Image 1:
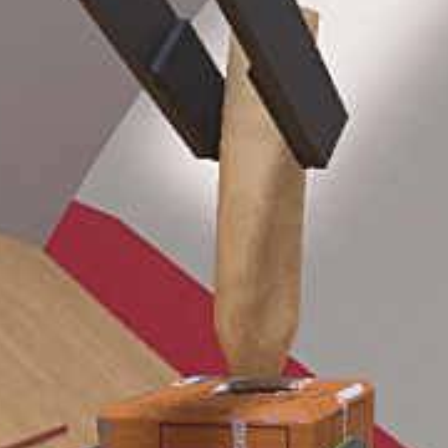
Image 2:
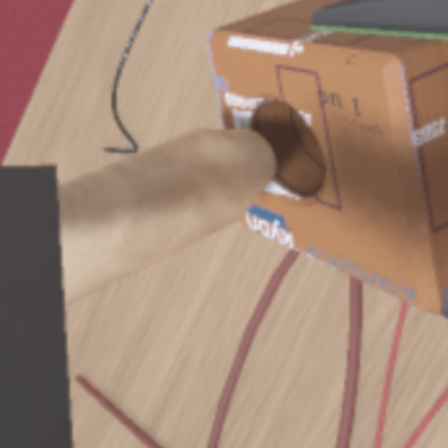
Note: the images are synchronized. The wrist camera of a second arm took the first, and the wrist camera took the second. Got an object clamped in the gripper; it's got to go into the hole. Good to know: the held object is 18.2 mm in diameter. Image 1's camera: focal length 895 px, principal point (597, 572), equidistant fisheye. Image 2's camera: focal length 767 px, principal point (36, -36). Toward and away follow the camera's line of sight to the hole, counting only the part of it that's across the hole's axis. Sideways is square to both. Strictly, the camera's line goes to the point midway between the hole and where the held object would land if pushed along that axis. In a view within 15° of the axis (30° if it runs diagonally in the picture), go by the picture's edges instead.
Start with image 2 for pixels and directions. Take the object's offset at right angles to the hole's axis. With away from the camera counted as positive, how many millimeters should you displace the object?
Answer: -5.6 mm

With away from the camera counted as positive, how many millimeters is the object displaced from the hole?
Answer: 5.6 mm

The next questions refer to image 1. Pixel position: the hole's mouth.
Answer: (255, 386)

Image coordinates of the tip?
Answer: (256, 376)

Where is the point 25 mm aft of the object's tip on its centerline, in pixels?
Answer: (258, 256)

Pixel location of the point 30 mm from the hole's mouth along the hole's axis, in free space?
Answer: (258, 238)

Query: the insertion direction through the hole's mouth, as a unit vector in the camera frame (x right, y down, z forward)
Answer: [-0.07, 0.94, 0.32]

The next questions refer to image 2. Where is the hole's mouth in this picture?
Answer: (280, 150)

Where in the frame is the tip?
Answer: (256, 155)

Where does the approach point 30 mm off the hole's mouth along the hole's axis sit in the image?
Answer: (149, 210)

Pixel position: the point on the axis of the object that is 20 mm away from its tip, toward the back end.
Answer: (173, 193)

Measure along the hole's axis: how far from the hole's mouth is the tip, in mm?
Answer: 1.3 mm

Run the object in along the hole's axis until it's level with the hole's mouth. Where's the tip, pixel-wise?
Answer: (262, 153)

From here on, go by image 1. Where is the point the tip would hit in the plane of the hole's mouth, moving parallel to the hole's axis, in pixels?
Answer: (256, 382)

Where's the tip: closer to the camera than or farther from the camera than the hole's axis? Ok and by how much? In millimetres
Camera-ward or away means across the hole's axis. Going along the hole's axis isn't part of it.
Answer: 5.6 mm farther

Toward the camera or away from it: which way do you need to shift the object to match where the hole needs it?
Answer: Toward
